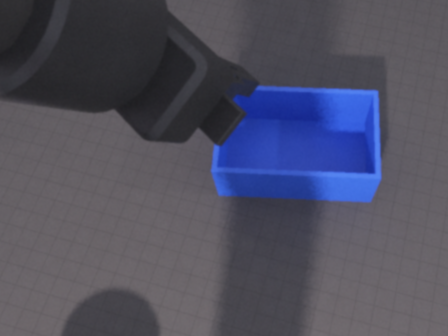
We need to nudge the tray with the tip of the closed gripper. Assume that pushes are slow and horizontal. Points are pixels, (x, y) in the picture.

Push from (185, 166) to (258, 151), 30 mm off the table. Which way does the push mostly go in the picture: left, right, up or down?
right

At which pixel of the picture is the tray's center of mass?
(296, 147)

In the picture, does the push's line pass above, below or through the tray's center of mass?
Through it

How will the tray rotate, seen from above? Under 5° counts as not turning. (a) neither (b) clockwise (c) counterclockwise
a
